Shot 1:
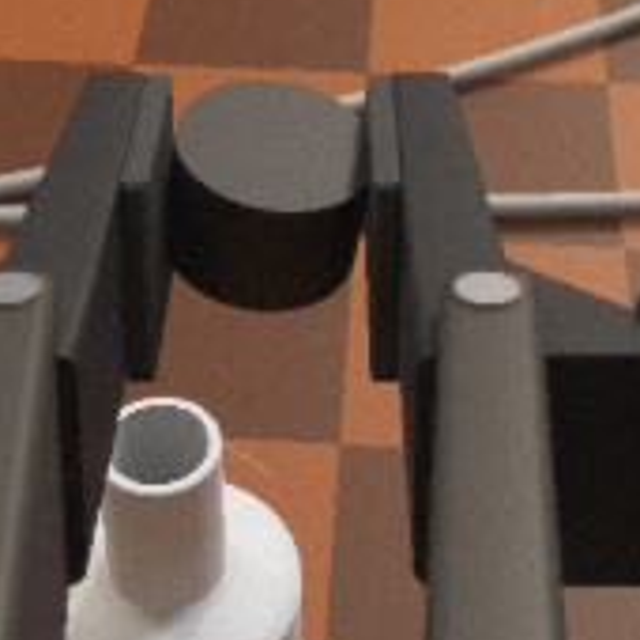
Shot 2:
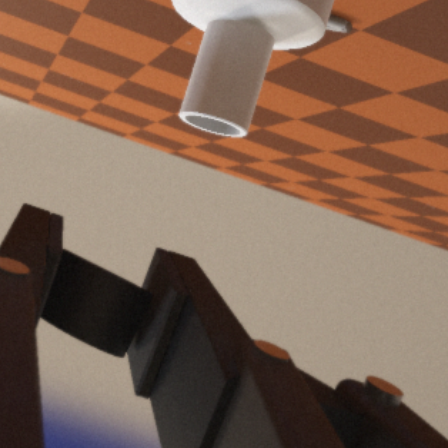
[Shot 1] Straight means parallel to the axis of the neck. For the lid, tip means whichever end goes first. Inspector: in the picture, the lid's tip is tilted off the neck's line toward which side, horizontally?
Left

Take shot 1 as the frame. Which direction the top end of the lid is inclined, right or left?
It is inclined to the right.

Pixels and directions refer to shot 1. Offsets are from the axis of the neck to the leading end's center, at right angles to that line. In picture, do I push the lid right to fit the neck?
No

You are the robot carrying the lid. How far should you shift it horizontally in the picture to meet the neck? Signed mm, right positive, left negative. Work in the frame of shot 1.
-10.9 mm

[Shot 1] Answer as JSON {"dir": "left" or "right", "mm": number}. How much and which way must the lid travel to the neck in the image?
{"dir": "left", "mm": 10.9}

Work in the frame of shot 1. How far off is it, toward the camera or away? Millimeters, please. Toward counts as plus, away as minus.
+5.3 mm

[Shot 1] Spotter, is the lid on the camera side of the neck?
Yes

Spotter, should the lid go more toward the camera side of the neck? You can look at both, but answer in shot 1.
No
